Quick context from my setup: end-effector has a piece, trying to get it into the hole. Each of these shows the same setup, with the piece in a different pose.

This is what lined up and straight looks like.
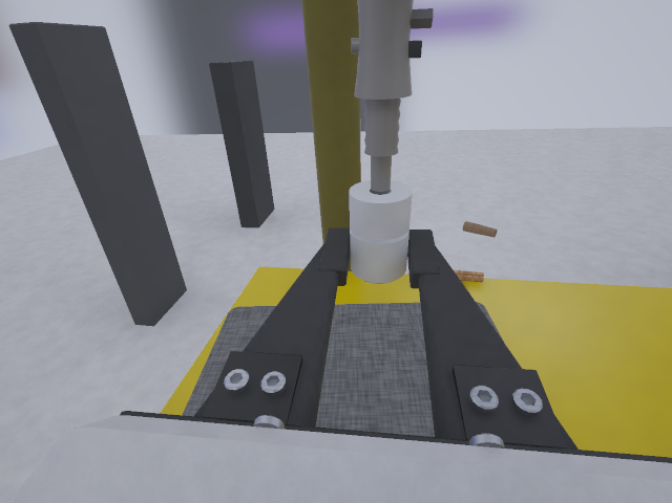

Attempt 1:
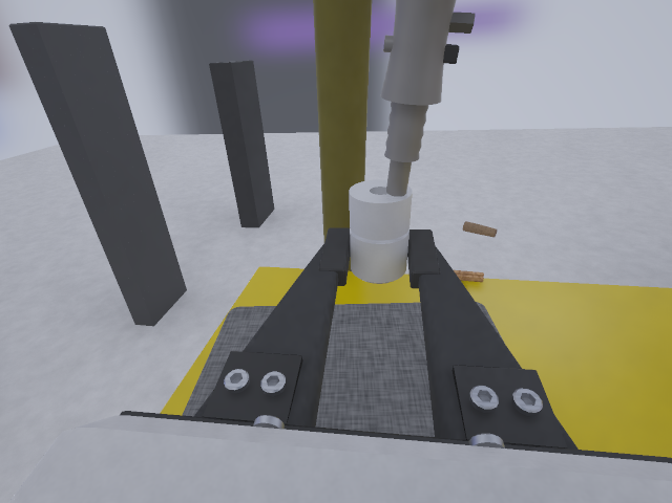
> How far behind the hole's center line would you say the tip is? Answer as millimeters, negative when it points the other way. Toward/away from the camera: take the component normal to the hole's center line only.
-2.9
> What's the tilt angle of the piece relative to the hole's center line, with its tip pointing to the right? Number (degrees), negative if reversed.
-5
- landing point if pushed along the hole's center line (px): (396, 194)
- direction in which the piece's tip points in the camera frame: [-0.04, 0.82, 0.57]

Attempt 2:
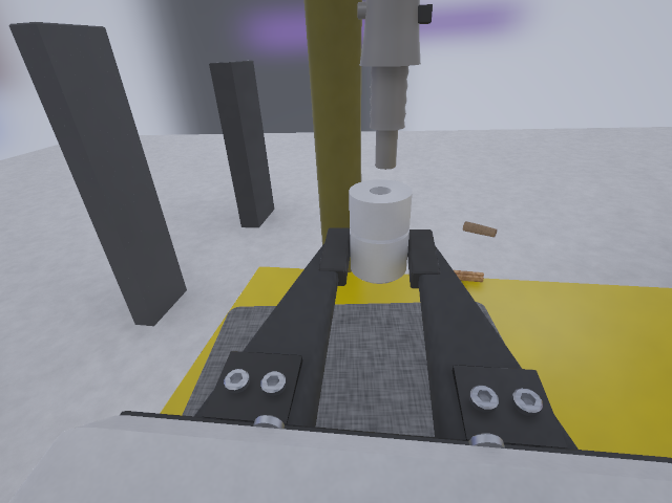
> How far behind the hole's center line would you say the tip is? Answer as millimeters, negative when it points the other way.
-1.3
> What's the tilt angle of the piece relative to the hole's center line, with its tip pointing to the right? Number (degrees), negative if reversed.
-1
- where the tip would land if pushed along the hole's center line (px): (384, 192)
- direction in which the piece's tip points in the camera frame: [0.03, 0.86, 0.51]

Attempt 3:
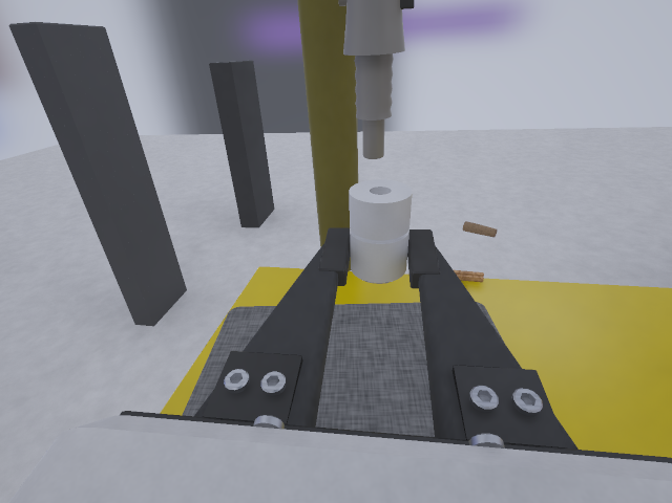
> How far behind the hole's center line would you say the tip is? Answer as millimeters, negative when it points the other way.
-0.8
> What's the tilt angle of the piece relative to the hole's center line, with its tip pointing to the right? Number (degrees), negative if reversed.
1
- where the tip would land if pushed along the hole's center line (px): (373, 191)
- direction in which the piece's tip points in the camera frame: [0.05, 0.83, 0.55]

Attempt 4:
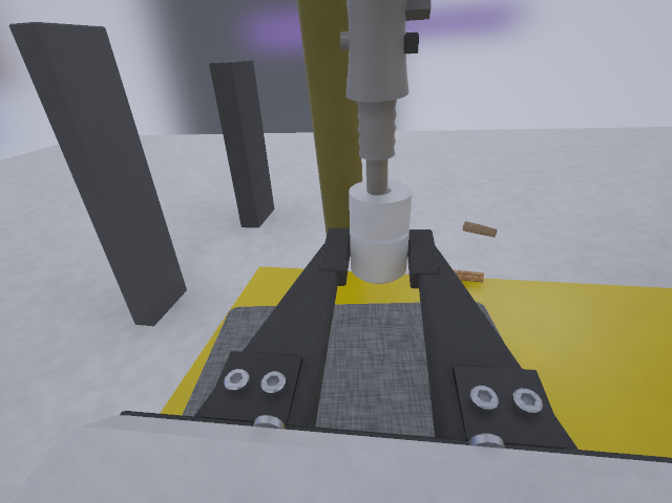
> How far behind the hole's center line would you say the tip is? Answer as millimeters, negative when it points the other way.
-6.6
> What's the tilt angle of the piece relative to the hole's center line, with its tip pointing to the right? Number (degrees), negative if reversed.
1
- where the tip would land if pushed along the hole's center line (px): (376, 198)
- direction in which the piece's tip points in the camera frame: [0.07, 0.80, 0.60]

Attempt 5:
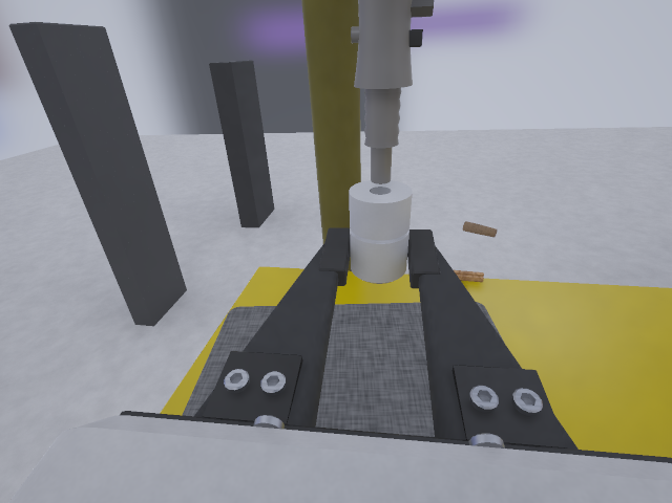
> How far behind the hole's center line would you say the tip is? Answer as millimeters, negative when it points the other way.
0.0
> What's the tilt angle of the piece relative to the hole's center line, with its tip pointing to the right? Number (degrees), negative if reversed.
0
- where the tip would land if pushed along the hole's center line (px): (380, 190)
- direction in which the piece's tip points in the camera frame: [0.04, 0.85, 0.52]
